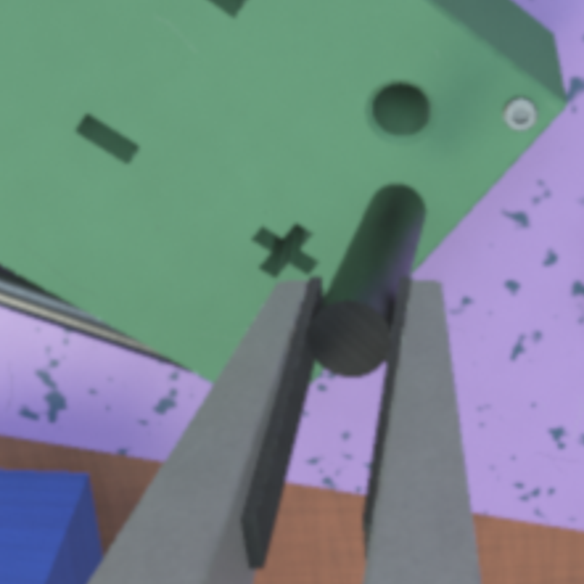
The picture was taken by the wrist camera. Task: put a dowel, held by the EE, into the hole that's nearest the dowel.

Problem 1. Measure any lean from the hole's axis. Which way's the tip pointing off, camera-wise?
Away from the camera.

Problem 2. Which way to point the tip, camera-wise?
Toward the camera.

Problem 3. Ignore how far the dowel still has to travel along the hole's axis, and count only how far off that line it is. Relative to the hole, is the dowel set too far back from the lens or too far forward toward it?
Too far back from the lens, 11.1 mm.

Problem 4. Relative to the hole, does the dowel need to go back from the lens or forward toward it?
Forward toward the lens, 11.1 mm.

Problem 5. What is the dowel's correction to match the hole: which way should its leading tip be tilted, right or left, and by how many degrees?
Left, 4 degrees

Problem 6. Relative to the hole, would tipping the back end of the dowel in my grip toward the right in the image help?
Yes
